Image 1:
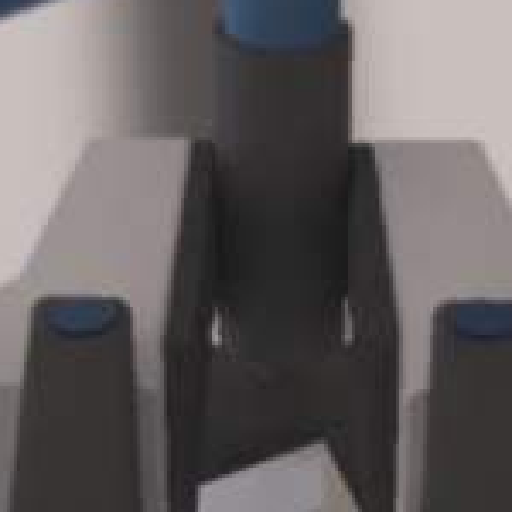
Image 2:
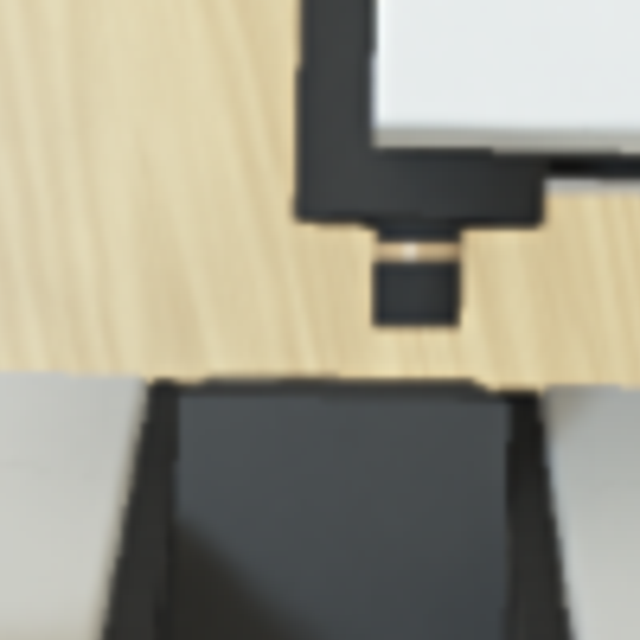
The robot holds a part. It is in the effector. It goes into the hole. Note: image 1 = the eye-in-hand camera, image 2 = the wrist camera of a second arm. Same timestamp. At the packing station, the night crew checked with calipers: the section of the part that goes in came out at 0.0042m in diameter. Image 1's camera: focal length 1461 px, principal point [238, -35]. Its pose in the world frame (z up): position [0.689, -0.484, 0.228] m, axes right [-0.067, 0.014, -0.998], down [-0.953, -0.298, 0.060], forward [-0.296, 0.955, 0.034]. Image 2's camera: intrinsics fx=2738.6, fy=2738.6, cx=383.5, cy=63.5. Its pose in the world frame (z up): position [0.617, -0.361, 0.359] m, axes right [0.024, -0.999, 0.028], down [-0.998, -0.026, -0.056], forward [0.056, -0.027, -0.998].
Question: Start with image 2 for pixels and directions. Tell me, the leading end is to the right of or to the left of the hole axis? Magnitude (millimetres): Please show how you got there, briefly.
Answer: Leading end at [416, 329], hole at [329, 380]
Gap along the axis ≈ 2.5 mm
Pushed straight in, it lands at [415, 382]
Its miss has a component of 85.8 px to the right
Scale that way ≈ 21.52 px/mm
Offset = 85.8 / 21.52 = 4.0 mm
So: 4.0 mm right
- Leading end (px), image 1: [281, 376]
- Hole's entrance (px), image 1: [281, 375]
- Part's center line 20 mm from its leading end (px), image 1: [282, 179]
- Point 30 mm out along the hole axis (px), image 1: [273, 83]
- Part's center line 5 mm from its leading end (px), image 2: [419, 222]
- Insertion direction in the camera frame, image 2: [-0.02, 1.00, -0.09]
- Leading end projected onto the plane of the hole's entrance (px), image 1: [282, 399]

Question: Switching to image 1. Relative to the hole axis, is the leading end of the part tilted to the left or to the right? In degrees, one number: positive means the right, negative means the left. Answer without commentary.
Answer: -1
